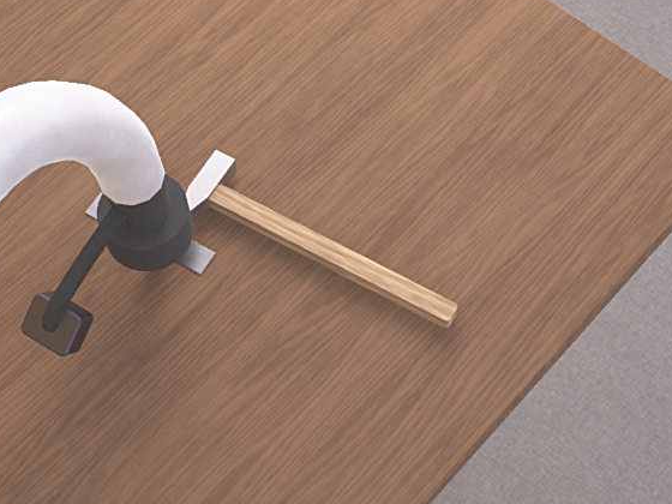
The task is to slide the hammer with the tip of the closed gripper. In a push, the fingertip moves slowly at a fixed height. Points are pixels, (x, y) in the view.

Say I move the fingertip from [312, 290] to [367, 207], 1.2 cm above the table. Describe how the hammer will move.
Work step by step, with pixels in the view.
In the view, it goes mostly up.
The center of mass is at [227, 197].
The push's line passes right of the center of mass.
Pushing up, right of the center of mass, turns it counterclockwise.
Answer: It slides, and turns counterclockwise by about 30° (seen from above).
